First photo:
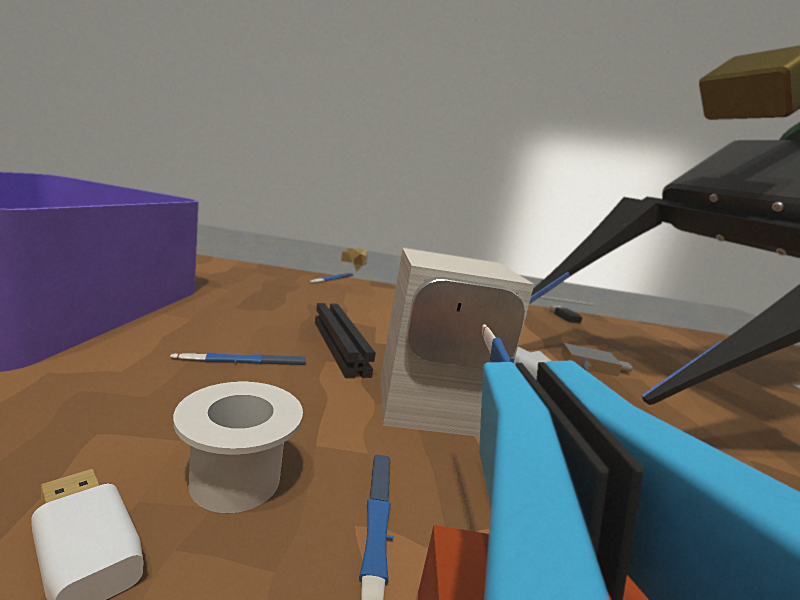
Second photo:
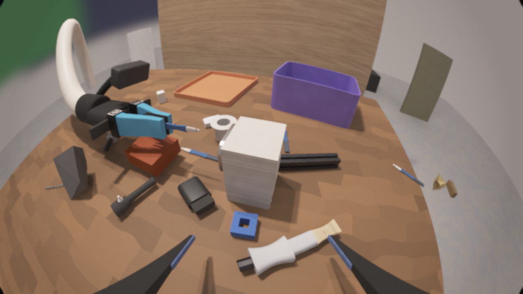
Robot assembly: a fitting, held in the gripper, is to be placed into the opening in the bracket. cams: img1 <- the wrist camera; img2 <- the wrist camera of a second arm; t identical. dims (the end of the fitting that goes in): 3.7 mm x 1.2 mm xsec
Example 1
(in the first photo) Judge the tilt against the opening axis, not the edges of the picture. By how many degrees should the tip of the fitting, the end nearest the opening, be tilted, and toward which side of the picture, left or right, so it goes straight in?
2° to the left
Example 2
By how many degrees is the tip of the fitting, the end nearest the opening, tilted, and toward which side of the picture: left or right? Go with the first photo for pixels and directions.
2° to the right
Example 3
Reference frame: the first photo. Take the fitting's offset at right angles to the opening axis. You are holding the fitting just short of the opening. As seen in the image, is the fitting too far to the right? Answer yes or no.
Yes
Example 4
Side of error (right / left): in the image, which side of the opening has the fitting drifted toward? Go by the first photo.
Right
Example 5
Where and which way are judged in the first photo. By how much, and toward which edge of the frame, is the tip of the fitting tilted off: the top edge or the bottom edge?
3° toward the top edge
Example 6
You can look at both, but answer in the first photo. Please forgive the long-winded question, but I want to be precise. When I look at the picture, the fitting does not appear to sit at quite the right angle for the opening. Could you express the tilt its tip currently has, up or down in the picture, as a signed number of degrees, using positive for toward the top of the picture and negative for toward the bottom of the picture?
+3°
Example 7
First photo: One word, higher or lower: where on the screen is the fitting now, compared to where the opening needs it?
higher
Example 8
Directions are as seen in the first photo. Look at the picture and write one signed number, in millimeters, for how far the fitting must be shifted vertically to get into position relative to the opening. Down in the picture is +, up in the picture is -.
+2 mm
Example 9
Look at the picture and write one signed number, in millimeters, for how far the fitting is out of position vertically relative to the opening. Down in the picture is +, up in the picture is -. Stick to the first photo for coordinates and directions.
-2 mm
